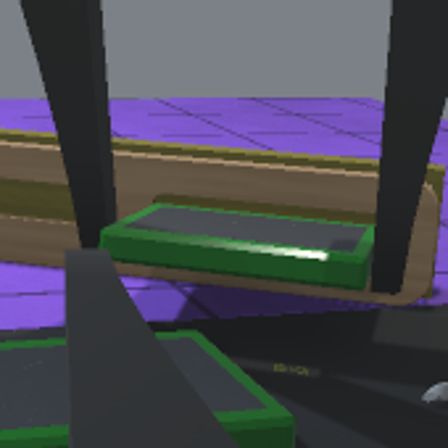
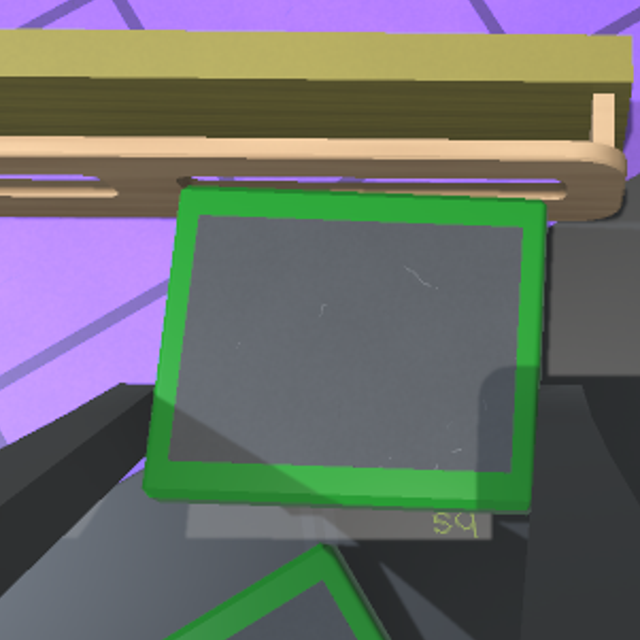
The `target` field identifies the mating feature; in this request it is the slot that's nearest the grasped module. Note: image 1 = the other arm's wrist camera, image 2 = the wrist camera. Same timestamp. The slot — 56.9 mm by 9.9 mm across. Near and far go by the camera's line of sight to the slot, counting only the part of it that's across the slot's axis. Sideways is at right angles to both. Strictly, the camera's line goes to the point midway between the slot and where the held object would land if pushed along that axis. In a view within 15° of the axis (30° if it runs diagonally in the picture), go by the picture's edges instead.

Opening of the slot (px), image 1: (271, 224)
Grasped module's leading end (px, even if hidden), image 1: (265, 228)
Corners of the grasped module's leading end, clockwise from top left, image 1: (158, 207), (380, 230), (378, 250), (157, 226)
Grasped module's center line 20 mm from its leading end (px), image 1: (250, 240)
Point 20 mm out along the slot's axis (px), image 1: (259, 244)
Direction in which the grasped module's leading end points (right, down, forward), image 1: [0.31, -0.12, 0.94]
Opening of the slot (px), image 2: (374, 188)
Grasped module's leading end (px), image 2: (367, 197)
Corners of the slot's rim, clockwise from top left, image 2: (171, 176), (566, 179), (566, 200), (192, 197)
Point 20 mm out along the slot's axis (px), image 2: (370, 320)
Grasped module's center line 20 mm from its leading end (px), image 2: (356, 326)
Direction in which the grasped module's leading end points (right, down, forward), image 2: [0.03, -0.96, 0.27]
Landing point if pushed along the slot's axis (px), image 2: (367, 190)
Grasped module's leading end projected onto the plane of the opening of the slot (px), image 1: (266, 226)
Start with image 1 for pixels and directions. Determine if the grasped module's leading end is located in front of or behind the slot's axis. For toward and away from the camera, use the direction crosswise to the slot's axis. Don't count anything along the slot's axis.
Behind
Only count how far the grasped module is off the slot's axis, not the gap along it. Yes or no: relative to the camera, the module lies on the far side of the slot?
Yes
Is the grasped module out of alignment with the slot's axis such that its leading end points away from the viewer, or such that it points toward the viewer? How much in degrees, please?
4 degrees away
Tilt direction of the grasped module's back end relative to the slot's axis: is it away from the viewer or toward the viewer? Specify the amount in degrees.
4 degrees toward
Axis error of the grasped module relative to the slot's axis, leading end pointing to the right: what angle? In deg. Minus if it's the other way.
4
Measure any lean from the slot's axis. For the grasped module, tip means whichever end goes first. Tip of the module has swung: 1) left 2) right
2
